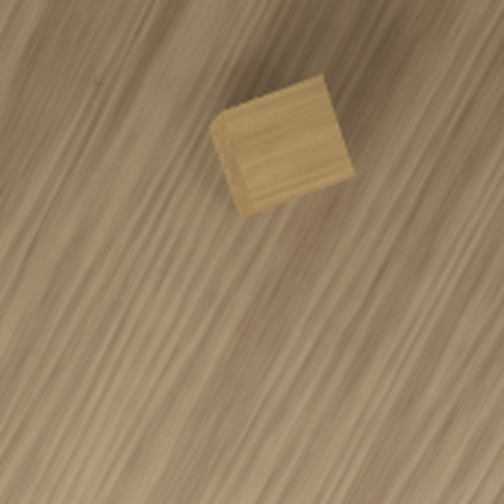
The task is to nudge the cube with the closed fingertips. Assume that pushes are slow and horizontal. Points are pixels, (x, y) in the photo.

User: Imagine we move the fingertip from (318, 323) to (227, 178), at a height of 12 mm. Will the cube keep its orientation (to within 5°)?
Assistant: No
